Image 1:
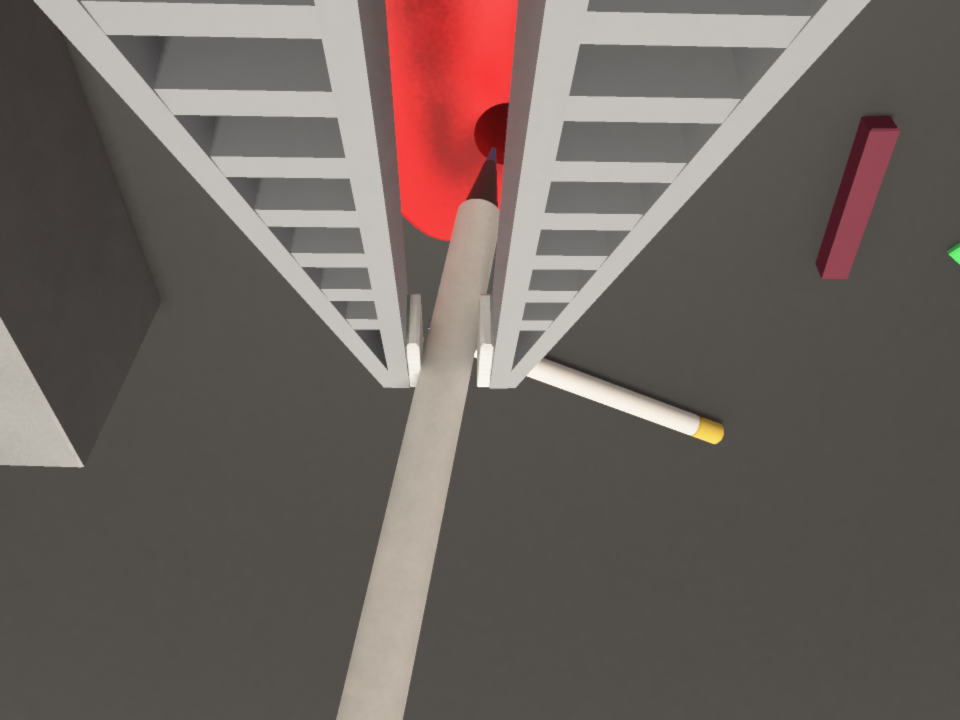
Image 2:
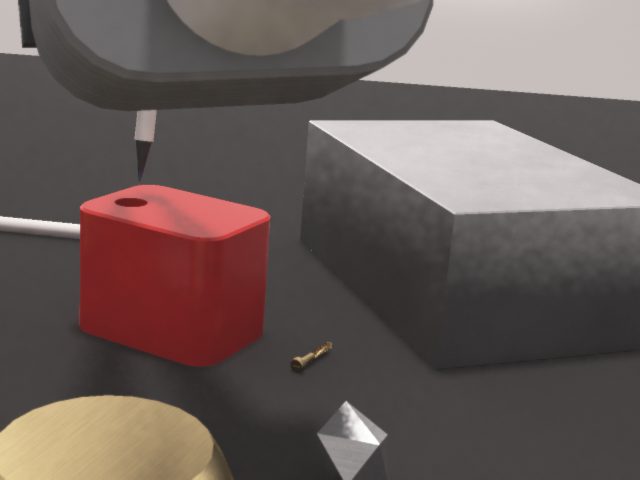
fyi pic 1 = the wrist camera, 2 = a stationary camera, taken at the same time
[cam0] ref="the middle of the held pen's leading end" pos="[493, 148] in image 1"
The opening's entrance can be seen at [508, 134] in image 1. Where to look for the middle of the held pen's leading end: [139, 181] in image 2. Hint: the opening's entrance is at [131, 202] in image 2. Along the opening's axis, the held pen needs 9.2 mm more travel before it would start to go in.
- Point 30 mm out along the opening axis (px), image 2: [132, 127]
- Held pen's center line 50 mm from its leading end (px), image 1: [441, 387]
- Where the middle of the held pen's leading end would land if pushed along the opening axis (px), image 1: [494, 122]
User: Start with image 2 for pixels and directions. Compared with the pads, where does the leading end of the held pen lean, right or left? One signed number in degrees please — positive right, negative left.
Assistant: -10
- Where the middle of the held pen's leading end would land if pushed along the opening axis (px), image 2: [139, 204]
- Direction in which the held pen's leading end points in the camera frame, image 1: [0.16, -0.82, 0.55]
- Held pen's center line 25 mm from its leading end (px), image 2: [146, 117]
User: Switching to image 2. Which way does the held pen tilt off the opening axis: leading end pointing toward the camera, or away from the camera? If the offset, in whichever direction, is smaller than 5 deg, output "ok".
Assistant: Toward
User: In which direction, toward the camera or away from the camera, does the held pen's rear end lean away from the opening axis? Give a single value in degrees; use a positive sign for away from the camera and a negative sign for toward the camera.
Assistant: 12
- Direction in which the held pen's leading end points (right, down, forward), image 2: [-0.12, 0.99, 0.09]
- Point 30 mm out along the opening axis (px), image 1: [506, 231]
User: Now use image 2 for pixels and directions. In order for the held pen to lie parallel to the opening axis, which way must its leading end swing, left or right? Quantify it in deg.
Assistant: Right, 5 deg
